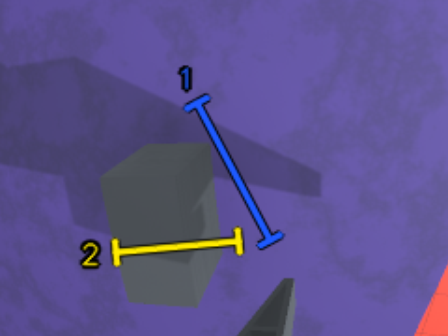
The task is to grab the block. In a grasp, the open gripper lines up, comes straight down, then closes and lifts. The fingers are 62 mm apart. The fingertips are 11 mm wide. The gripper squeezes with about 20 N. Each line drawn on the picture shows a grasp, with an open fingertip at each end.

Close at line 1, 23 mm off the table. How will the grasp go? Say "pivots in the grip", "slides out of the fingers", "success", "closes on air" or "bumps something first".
closes on air
